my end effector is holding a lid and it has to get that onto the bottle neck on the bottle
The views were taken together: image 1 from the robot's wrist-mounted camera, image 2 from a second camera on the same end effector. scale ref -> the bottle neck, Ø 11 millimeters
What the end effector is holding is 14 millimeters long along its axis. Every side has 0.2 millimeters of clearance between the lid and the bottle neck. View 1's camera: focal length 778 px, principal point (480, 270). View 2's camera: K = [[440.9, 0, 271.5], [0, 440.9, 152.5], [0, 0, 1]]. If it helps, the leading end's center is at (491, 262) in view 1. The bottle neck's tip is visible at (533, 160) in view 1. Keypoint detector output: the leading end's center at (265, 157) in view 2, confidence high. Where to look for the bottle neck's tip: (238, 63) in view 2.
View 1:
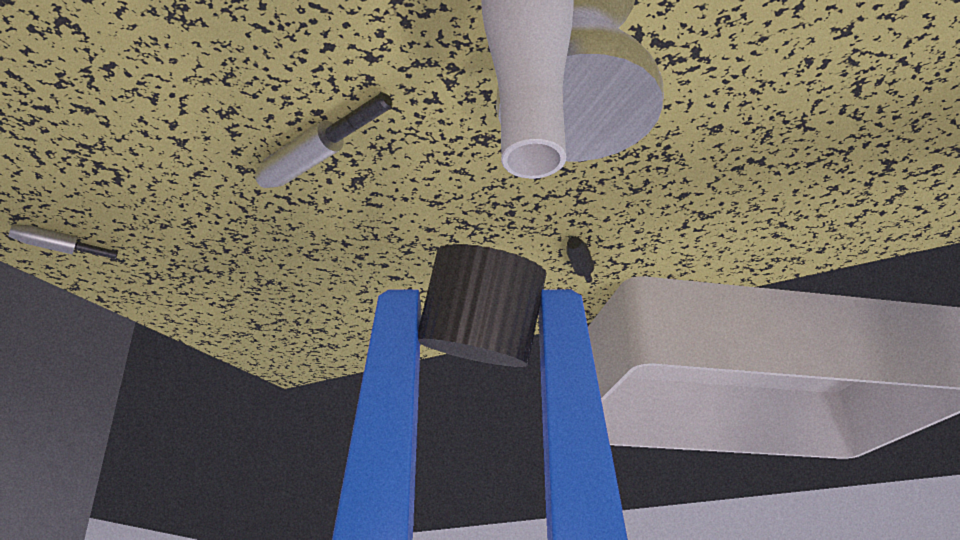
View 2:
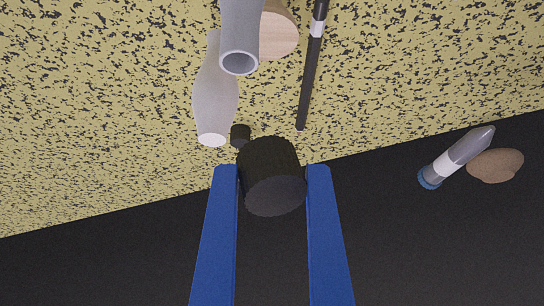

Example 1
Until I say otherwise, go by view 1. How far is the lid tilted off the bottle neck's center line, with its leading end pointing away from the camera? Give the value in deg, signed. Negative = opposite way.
-15

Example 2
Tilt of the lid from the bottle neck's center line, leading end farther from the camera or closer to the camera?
Closer

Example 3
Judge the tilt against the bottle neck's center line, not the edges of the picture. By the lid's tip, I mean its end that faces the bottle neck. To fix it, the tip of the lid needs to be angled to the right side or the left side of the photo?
It needs to be angled to the left side.

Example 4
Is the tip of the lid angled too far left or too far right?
Too far right

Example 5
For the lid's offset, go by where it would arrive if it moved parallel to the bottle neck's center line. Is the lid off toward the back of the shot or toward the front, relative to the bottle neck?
Toward the front

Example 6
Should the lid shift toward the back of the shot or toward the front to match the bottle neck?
Toward the back

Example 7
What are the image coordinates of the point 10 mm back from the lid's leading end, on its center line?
(476, 329)

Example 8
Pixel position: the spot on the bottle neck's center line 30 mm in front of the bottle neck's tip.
(540, 321)

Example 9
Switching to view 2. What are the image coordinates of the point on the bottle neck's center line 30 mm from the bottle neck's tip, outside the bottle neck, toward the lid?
(234, 160)

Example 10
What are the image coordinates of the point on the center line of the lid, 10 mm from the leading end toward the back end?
(273, 185)

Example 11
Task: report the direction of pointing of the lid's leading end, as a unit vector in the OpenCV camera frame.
[-0.21, -0.71, 0.67]

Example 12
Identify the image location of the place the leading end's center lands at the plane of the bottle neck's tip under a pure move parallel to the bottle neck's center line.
(266, 82)

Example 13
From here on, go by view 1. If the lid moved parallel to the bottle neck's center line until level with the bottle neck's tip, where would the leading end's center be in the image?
(490, 128)

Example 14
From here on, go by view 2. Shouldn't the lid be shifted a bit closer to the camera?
Yes

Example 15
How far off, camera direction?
8 mm too far from the camera.
